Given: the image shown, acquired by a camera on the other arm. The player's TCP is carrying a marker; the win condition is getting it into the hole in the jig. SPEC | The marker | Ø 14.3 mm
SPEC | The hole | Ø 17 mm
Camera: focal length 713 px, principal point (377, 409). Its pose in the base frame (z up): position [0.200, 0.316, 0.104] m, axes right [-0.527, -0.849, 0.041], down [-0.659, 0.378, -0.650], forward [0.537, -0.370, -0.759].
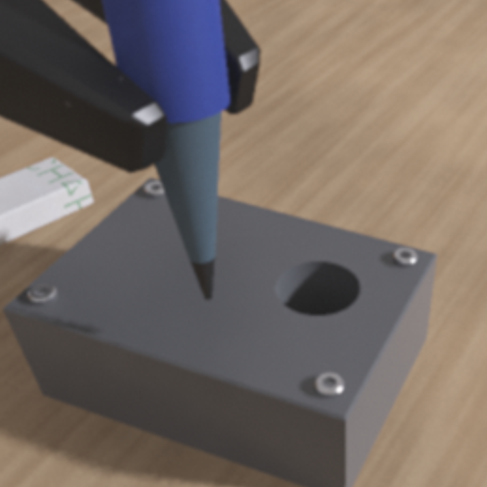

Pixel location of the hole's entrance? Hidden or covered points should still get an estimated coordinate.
(318, 287)
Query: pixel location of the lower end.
(208, 297)
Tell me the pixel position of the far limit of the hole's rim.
(313, 261)
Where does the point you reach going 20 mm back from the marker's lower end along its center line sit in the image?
(191, 189)
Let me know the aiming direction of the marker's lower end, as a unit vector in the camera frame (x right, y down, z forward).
[-0.04, 0.72, 0.70]
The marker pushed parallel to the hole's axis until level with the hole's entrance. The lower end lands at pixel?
(217, 345)
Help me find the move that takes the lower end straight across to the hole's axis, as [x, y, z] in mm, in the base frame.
[5.4, -24.2, 0.0]
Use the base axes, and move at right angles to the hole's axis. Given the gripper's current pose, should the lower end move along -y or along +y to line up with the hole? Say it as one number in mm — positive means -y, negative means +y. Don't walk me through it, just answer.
+24
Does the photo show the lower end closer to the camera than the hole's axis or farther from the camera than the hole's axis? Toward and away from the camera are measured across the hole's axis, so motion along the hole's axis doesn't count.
Closer
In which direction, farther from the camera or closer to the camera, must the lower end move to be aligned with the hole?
Farther
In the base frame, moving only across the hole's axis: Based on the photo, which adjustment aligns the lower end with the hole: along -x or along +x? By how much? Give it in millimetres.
5 mm +x
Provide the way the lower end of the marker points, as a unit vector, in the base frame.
[-0.08, 0.04, -1.00]
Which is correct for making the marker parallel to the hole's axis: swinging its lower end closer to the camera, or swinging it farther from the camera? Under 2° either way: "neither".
Farther
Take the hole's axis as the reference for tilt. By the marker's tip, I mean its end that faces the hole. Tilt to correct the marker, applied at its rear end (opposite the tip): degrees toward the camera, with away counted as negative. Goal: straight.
5°
